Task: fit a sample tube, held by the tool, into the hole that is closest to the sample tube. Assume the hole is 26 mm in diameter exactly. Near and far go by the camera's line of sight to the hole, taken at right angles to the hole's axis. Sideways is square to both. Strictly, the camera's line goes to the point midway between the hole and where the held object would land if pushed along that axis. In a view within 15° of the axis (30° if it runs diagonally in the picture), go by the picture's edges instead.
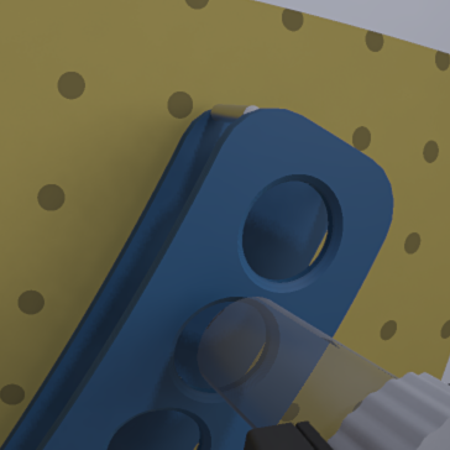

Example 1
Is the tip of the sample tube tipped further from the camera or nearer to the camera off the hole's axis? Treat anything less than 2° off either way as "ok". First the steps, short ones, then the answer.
If it were straight, the sample tube would be seen about 34° from end-on
It's seen about 40° from end-on
Its tail end leans 40 - 34 = 6° further from the camera, so its tip points nearer to the camera
=> Nearer
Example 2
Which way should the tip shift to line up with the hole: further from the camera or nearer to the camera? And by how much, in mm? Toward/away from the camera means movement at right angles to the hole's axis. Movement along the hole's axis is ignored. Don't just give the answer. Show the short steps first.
Tip at (241, 342), hole at (225, 352)
Gap along the axis ≈ 8.7 mm
Pushed straight in, it lands at (228, 329)
Its miss has a component of 15.7 px nearer to the camera
Scale that way ≈ 3.25 px/mm
Offset = 15.7 / 3.25 = 4.8 mm
=> 4.8 mm further
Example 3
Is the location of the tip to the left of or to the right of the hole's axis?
Right
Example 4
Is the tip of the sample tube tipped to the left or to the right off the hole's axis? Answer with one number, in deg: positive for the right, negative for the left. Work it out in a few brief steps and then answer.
Tip at (241, 342)
30 mm back along its center line: (314, 401)
If it were straight, that would be at (296, 403)
The difference has a component of 15.8 px to the right
At about 5.37 px/mm, that's 15.8 / 5.37 = 2.9 mm
Its tail end leans asin(2.9 / 30) = 6° that way, so its tip points to the left
=> -6
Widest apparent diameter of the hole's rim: 105 px
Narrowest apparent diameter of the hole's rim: 83 px
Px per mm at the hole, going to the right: 4.1
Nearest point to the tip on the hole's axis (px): (238, 366)
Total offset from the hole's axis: 6.4 mm
